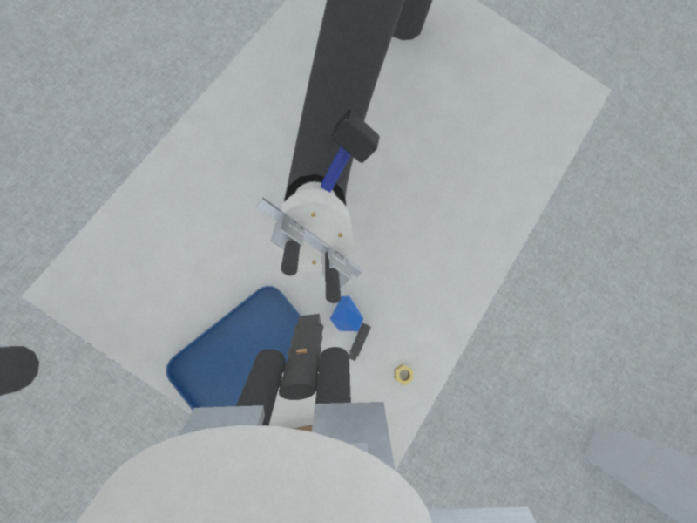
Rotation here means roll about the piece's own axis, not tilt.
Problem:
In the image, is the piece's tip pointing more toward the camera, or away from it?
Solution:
Away
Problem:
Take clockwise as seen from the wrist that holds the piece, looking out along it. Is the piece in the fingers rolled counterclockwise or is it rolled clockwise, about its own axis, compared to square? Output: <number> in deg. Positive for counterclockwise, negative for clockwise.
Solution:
5.7
